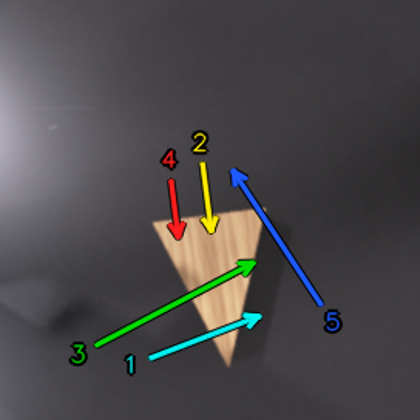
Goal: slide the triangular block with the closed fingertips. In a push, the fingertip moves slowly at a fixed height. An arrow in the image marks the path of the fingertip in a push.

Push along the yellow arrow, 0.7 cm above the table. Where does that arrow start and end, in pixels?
From (202, 163) to (211, 230)

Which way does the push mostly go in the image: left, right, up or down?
down

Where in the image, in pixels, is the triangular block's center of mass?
(216, 266)

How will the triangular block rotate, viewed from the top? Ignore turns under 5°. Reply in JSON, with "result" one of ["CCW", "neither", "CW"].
{"result": "neither"}
